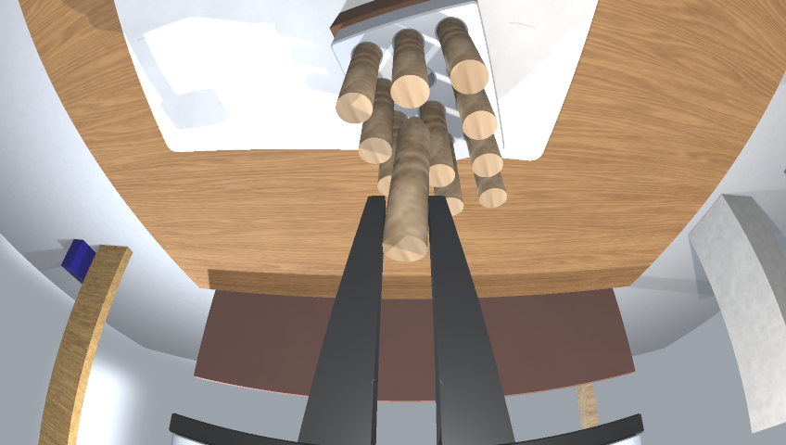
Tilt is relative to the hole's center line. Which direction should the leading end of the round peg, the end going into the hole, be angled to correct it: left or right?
left

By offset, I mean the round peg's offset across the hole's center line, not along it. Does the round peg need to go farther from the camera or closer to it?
Closer to the camera, by 6.5 mm.

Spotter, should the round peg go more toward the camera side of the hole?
Yes

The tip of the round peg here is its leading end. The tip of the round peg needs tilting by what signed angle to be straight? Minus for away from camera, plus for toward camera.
+1.9°

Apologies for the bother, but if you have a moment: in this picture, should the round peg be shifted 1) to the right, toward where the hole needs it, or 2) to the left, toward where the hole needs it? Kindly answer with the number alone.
1

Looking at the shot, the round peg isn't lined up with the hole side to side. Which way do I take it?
Right
